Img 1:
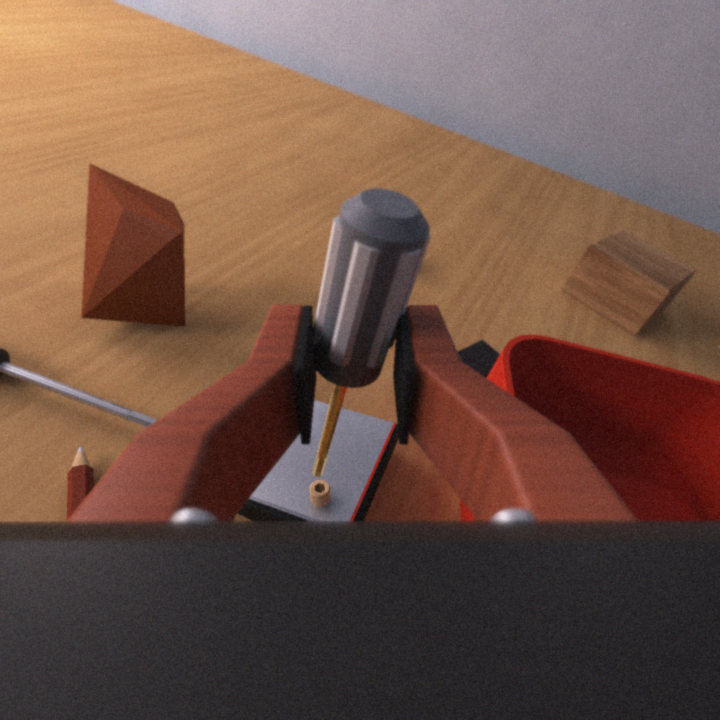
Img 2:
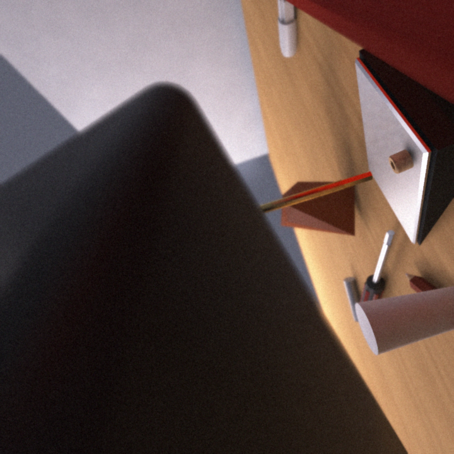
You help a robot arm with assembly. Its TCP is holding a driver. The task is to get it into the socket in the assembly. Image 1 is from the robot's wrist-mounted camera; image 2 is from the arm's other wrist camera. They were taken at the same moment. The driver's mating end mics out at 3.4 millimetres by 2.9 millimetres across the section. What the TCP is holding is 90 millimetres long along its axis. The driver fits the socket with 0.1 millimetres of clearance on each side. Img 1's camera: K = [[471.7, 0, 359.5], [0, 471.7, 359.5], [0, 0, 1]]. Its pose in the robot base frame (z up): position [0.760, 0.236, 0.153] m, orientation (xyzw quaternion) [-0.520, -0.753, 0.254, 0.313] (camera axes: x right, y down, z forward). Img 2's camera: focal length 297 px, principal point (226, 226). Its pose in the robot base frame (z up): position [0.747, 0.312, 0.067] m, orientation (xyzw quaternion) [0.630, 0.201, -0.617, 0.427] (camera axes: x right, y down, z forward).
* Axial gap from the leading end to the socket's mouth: 7.1 mm
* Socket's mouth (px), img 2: (392, 165)

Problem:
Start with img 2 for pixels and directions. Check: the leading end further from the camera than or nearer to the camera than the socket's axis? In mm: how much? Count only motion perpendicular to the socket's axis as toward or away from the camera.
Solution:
0.4 mm further
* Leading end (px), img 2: (371, 175)
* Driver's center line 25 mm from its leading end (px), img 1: (330, 423)

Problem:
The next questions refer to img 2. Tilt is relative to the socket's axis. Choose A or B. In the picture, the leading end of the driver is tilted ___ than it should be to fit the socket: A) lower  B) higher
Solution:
A
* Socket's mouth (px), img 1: (319, 487)
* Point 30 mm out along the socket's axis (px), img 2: (307, 201)
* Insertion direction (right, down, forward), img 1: [-0.01, 0.78, 0.63]
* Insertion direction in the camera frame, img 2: [0.87, -0.38, -0.30]

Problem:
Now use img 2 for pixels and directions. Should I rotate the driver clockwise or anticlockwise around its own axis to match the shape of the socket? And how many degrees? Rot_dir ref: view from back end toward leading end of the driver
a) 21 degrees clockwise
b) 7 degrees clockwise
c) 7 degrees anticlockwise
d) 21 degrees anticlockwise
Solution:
a

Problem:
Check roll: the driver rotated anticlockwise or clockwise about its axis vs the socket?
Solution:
Anticlockwise
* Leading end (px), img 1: (317, 473)
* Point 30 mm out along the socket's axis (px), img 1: (314, 422)
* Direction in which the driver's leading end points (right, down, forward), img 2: [0.95, -0.29, -0.12]
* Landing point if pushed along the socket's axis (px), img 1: (318, 487)
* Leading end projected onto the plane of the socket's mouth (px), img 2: (392, 166)
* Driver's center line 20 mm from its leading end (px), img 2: (314, 193)

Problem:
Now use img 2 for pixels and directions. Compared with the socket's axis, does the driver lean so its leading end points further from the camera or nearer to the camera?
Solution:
Further

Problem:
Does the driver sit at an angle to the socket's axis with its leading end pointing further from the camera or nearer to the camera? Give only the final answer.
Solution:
Further
